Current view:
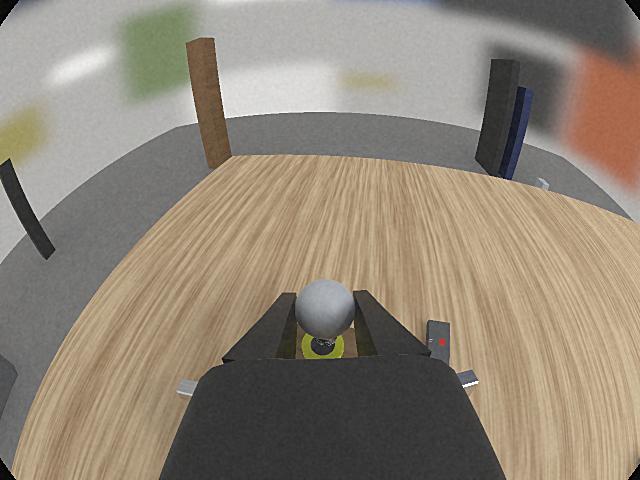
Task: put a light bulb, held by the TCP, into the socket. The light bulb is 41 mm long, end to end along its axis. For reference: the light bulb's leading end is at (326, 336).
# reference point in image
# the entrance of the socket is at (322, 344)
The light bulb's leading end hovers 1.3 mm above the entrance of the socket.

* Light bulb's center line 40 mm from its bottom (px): (324, 292)
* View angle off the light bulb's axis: 27°
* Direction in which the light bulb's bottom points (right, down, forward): [0.03, 0.76, 0.65]
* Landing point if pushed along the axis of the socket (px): (326, 337)
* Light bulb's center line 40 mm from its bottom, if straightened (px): (324, 293)
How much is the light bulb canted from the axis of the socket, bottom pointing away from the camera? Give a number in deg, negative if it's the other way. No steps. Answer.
0
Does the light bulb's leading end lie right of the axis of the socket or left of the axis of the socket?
Right
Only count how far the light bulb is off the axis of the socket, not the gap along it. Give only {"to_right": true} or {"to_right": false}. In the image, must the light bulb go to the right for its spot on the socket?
{"to_right": false}
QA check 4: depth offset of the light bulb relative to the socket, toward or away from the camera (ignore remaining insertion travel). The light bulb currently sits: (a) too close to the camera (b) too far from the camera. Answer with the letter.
b
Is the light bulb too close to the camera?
No.
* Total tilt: 0°
